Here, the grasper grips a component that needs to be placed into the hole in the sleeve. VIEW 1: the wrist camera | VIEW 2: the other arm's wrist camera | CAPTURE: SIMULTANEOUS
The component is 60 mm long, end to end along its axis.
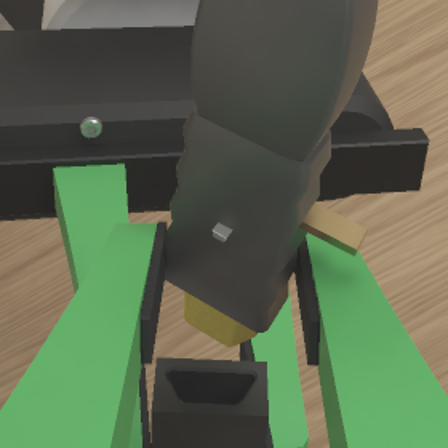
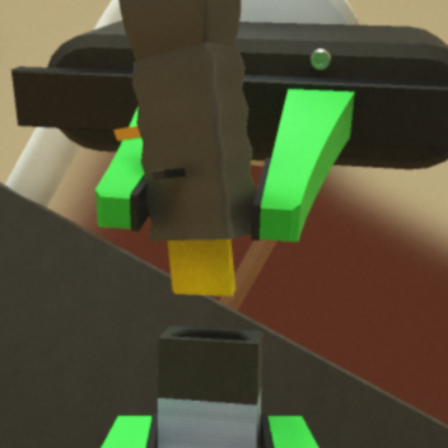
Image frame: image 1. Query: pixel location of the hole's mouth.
(211, 385)

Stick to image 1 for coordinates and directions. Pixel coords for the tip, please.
(213, 324)

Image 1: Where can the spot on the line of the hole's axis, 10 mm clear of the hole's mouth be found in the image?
(213, 340)

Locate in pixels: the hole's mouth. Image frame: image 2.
(212, 334)

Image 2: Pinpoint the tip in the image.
(209, 292)

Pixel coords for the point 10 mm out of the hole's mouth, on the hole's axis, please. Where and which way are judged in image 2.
(212, 274)

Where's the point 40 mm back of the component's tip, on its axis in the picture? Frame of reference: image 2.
(183, 34)

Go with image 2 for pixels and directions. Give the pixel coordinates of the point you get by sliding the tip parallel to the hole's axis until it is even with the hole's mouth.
(208, 341)

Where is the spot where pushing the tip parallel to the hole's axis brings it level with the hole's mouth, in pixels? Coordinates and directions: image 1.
(211, 359)

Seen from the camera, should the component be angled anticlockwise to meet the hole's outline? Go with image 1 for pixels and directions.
Yes

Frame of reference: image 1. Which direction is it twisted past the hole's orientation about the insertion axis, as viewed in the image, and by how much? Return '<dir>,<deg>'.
clockwise,28

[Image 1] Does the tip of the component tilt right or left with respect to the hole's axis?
left

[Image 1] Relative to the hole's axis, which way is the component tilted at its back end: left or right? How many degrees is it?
right, 7°

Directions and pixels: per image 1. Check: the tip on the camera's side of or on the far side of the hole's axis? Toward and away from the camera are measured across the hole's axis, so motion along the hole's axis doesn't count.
far side
